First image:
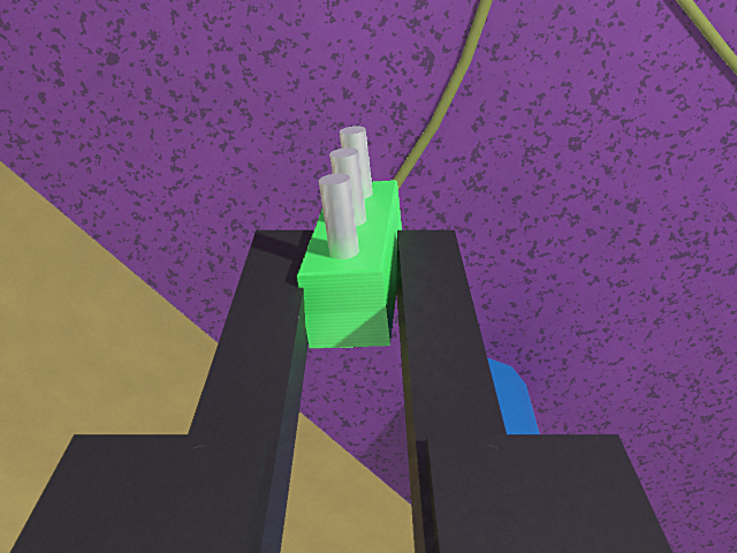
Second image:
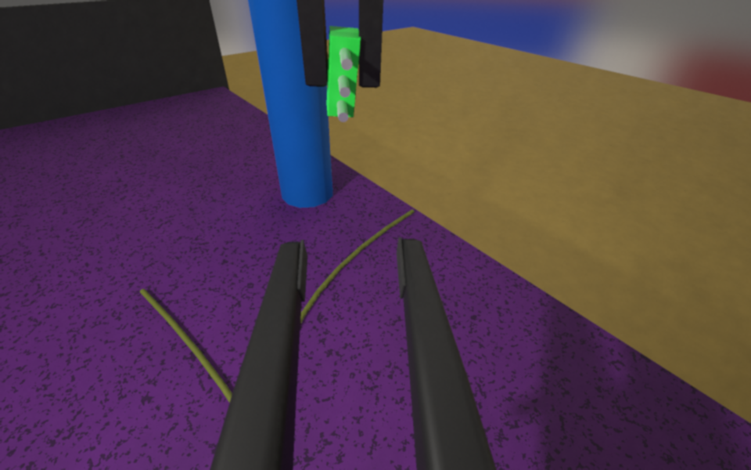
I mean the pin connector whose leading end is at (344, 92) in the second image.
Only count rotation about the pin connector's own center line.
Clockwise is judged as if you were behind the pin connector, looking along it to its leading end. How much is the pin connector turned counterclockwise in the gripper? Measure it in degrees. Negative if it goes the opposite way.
5
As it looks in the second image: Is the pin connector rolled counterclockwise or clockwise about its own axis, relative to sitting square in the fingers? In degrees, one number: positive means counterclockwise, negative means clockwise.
-5
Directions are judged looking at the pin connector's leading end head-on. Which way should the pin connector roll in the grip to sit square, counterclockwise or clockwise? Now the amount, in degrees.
Counterclockwise, 5°
